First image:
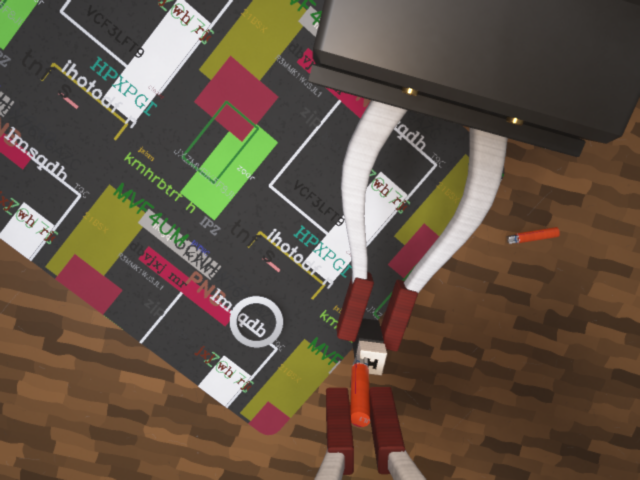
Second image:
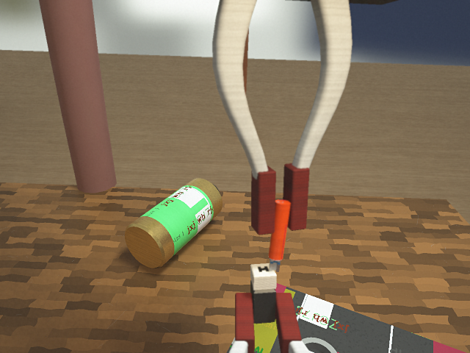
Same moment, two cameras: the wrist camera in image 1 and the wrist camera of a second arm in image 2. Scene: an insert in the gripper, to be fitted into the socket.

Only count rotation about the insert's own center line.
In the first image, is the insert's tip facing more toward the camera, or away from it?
Away
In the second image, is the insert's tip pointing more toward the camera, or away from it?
Away
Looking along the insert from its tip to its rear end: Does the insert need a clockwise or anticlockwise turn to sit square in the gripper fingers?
Clockwise
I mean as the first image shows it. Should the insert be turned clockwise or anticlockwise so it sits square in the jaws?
Anticlockwise
